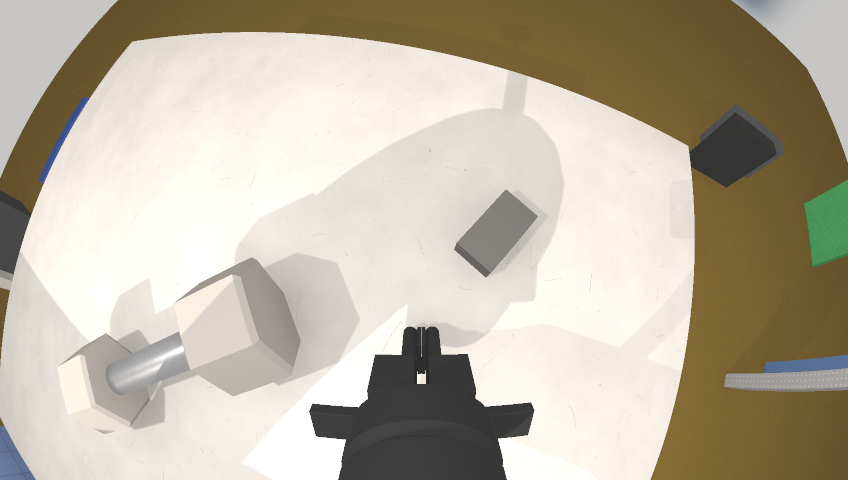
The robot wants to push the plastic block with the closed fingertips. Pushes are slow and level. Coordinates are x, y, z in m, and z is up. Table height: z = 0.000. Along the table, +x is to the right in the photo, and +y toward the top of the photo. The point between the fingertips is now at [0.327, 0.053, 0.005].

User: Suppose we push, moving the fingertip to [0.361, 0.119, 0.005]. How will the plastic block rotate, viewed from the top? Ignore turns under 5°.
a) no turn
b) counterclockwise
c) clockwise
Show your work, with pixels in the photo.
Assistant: The push goes from [421, 340] to [475, 231].
In the photo, it goes mostly up.
The center of mass is at [496, 233].
The push's line passes left of the center of mass.
Pushing up, left of the center of mass, turns it clockwise.
Answer: c
